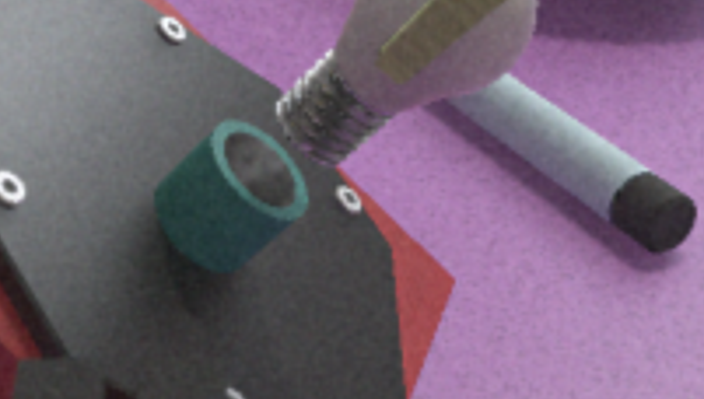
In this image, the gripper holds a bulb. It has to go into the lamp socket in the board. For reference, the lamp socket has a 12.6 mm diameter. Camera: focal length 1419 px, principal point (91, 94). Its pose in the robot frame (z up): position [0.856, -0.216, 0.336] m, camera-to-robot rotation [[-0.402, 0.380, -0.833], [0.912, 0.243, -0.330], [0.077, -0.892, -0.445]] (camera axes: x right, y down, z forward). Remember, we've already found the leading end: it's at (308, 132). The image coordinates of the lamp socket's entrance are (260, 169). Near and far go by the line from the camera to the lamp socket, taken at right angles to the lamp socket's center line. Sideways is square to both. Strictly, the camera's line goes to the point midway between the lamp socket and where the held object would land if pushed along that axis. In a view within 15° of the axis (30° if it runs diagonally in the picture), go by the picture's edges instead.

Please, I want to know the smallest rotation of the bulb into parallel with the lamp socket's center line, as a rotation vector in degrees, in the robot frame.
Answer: [0, 0, 0]
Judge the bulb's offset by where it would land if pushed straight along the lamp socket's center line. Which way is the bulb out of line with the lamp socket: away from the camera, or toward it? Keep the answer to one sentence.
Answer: It is out of line away from the camera.
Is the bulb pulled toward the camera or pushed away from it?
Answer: pushed
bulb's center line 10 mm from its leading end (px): (359, 86)
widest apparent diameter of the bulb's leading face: 88 px
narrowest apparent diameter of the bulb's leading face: 42 px
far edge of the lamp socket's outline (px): (277, 153)
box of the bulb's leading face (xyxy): [274, 98, 342, 167]
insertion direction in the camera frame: [-0.57, 0.61, 0.55]
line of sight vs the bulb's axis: 61 degrees
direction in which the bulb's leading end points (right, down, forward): [-0.56, 0.61, 0.56]
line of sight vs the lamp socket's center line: 59 degrees
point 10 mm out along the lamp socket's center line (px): (309, 124)
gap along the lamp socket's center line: 8.1 mm
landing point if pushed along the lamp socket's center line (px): (269, 168)
